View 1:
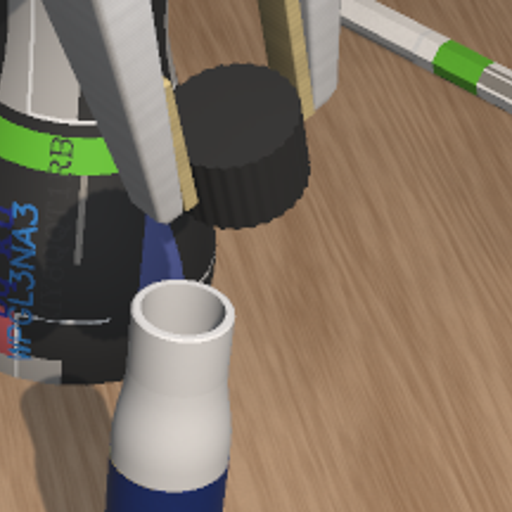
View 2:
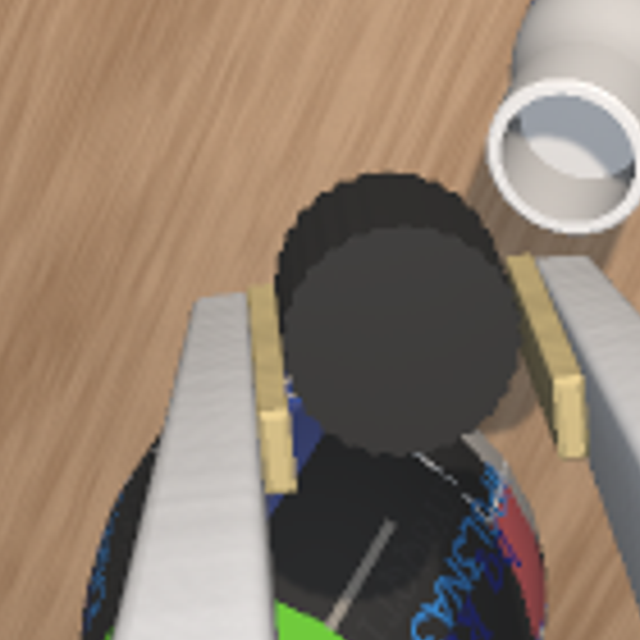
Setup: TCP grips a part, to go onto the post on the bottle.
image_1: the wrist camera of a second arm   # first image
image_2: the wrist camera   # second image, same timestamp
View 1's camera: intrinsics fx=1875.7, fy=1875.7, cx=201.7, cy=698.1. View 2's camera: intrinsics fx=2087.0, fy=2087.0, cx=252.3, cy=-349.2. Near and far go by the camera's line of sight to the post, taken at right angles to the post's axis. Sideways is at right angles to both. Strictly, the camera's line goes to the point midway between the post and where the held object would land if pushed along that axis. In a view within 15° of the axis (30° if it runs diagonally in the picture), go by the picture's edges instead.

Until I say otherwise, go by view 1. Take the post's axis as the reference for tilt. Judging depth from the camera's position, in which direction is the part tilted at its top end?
Toward the camera's position
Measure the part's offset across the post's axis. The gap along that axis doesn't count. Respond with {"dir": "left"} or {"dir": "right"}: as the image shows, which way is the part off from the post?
{"dir": "right"}
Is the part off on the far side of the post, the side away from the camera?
Yes
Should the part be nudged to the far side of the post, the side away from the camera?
No
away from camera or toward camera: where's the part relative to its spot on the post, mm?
away from camera, 13.4 mm
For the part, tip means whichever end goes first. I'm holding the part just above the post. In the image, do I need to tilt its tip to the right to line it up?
No
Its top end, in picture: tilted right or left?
left
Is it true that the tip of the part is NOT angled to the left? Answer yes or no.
yes
